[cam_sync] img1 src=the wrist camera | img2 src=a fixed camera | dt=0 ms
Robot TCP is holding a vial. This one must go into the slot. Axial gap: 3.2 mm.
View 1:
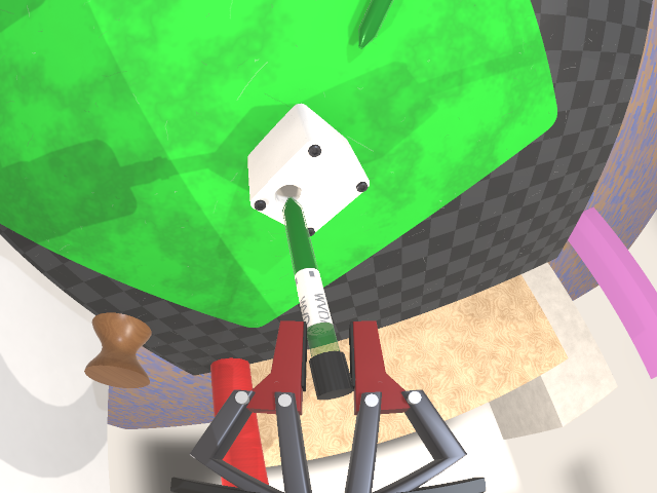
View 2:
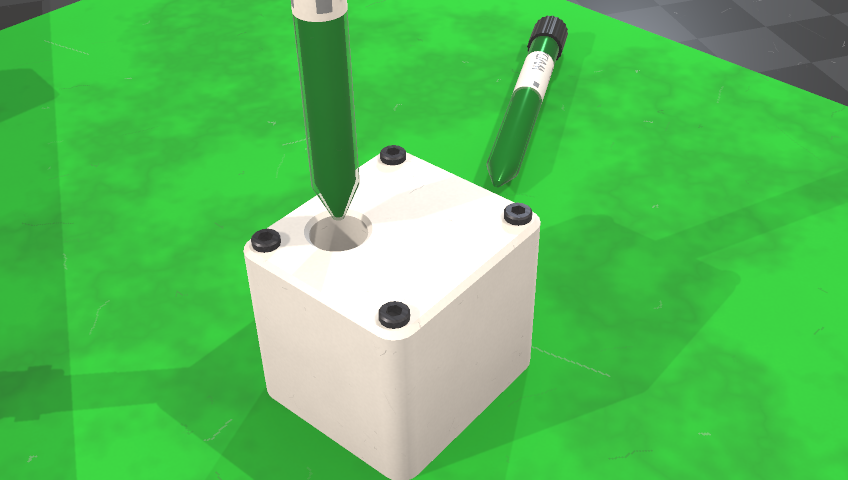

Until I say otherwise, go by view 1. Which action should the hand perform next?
It's lined up and straight, so guide it straight in.
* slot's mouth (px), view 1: (288, 195)
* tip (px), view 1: (290, 198)
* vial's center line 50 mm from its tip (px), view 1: (305, 269)
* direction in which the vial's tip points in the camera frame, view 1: [-0.22, -0.73, 0.65]
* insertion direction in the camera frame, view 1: [-0.22, -0.73, 0.65]
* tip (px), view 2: (338, 217)
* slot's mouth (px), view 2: (338, 229)
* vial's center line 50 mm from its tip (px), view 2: (321, 25)
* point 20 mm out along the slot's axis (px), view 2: (332, 160)
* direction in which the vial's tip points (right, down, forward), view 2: [0.02, 0.77, 0.63]
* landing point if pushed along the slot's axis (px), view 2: (339, 227)
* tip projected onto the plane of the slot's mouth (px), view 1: (289, 194)
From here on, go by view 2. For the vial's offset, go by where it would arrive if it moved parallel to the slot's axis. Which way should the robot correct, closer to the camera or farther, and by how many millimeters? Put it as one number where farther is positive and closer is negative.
-0.7 mm
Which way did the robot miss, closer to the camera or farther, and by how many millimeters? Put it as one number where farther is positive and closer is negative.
+0.7 mm
